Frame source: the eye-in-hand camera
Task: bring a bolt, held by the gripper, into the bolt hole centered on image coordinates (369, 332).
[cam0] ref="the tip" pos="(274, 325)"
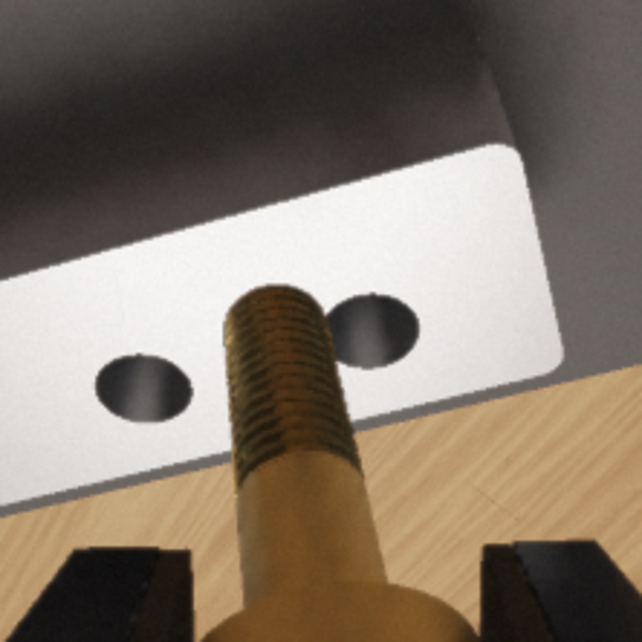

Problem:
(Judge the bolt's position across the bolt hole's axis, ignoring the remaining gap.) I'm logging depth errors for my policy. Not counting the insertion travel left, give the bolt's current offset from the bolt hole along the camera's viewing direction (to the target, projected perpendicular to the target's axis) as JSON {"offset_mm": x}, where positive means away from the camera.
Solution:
{"offset_mm": -14.7}
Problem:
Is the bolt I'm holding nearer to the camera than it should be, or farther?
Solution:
It's nearer than it should be.
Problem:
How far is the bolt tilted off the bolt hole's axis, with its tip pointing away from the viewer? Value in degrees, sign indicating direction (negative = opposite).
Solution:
5.3
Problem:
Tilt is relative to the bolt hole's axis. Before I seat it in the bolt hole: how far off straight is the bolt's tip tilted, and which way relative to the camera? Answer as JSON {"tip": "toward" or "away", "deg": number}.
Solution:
{"tip": "away", "deg": 5.3}
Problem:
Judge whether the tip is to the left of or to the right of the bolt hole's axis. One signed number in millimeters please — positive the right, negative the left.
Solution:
-9.7
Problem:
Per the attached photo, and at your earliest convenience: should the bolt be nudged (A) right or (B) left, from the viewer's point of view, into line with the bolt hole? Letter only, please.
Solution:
A
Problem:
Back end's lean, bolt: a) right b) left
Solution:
a
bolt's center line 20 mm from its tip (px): (297, 473)
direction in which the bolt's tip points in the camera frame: [-0.15, -0.55, 0.82]
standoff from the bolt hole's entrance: 15.5 mm
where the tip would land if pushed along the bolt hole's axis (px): (276, 229)
